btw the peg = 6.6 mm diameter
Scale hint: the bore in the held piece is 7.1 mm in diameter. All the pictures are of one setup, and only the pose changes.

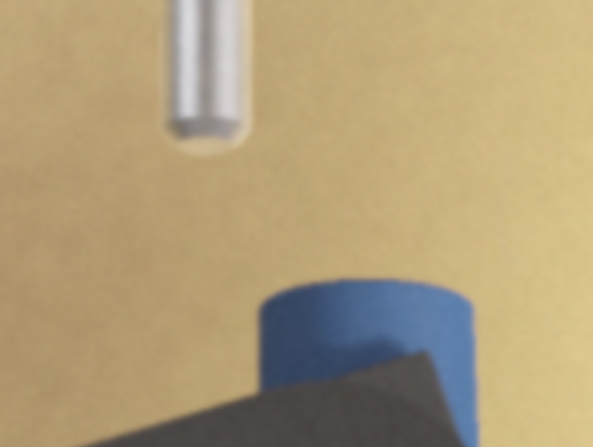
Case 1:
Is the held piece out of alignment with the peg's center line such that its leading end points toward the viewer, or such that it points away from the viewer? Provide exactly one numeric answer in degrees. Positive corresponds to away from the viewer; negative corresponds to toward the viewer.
+3

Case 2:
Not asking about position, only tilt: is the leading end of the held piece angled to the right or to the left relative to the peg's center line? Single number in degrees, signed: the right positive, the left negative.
+1
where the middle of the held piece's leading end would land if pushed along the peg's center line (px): (361, 145)
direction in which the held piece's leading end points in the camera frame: [0.02, -0.92, 0.38]

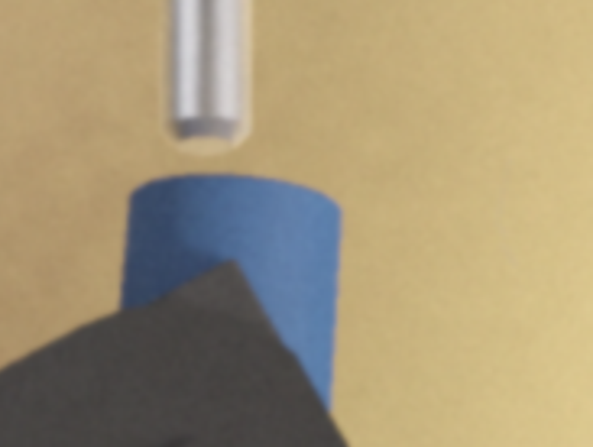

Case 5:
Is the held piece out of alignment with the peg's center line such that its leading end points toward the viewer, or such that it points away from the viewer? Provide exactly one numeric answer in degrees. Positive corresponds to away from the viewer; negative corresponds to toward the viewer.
0

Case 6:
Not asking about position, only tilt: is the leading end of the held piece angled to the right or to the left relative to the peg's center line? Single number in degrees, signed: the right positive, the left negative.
+4

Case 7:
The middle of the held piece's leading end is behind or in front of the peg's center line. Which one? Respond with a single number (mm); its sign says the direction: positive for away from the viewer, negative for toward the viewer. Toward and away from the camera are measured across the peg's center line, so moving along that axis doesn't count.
-1.8
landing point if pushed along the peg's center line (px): (235, 138)
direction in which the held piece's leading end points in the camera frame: [0.08, -0.94, 0.33]
